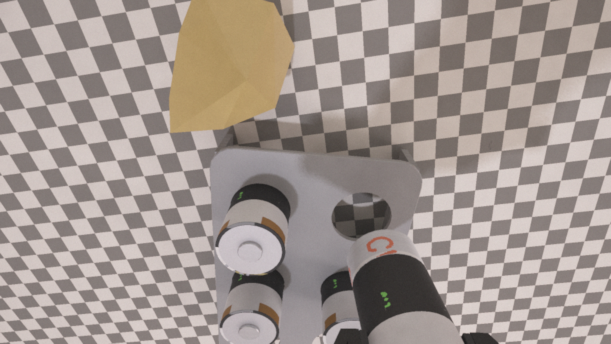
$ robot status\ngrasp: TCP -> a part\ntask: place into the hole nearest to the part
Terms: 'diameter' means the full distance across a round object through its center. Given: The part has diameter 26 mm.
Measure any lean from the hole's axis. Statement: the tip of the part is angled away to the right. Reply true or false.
false
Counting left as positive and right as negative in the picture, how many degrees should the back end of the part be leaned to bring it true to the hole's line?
3°
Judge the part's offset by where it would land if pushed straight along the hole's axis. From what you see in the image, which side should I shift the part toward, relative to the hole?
The left
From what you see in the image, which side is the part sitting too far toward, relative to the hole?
The right
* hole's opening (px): (361, 218)
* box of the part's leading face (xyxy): [346, 228, 415, 281]
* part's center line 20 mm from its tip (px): (395, 299)
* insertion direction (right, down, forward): [0.02, -0.46, 0.89]
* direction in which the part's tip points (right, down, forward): [-0.04, -0.46, 0.89]
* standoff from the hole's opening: 25 mm
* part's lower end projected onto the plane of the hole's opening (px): (370, 217)
